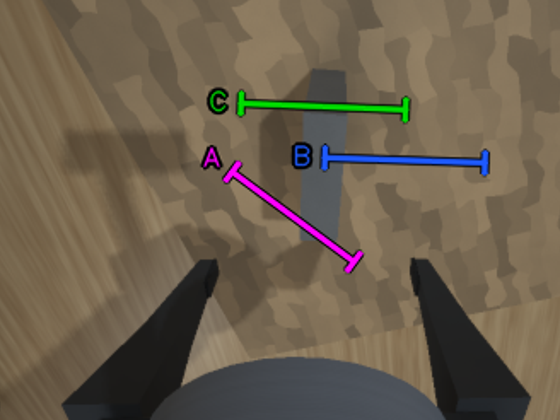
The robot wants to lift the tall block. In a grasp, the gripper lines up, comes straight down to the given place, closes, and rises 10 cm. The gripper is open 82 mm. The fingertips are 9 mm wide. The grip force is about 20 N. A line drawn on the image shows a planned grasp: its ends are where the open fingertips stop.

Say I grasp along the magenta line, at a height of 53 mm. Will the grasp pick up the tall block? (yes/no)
no
